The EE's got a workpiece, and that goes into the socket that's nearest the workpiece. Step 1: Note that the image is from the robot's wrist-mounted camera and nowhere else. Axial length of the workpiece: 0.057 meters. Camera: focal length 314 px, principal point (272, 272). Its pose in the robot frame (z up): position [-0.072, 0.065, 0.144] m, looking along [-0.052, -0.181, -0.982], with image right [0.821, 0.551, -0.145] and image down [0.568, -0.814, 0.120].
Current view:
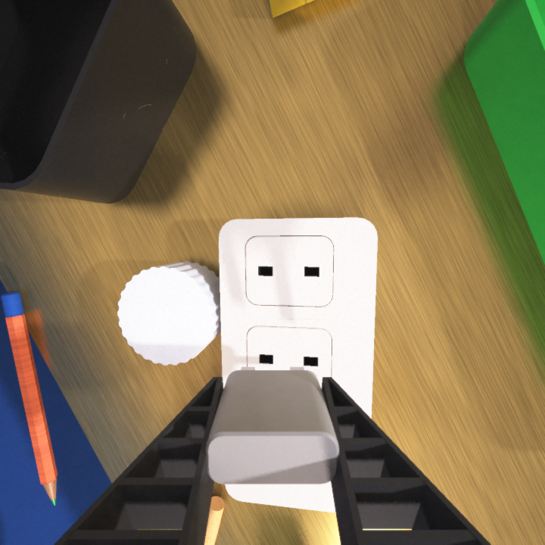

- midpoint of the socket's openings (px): (288, 360)
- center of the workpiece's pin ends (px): (272, 370)
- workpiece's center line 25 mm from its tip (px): (272, 399)
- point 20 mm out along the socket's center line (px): (283, 378)
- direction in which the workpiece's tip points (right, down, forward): [0.00, -0.12, 0.99]
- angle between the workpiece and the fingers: 18°
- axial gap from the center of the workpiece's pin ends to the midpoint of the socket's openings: 11.6 mm
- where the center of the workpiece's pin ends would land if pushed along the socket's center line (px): (275, 360)
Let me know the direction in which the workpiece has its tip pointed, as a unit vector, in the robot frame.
[-0.12, -0.08, -0.99]
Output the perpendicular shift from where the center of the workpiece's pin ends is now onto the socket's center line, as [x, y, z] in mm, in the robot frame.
[4.9, 3.7, 0.0]
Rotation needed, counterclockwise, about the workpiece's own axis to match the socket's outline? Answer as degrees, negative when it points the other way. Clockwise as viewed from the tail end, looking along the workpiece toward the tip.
0
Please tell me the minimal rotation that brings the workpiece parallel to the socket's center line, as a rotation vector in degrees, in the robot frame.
[5, -7, 0]
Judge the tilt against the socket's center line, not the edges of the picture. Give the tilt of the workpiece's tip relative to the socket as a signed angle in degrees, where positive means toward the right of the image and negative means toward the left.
-8°
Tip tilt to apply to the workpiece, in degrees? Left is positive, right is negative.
-8°
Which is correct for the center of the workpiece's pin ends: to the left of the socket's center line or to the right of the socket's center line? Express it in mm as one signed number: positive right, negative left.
-5.9
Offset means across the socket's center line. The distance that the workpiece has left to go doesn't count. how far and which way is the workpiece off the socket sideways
5.9 mm left
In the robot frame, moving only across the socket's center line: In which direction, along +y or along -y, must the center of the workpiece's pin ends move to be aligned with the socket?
+y
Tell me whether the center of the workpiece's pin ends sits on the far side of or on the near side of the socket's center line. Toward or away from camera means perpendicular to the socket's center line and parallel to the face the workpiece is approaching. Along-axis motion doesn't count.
far side
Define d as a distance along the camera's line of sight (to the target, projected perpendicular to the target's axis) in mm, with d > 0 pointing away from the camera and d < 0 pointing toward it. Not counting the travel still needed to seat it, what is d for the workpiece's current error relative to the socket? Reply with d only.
1.9
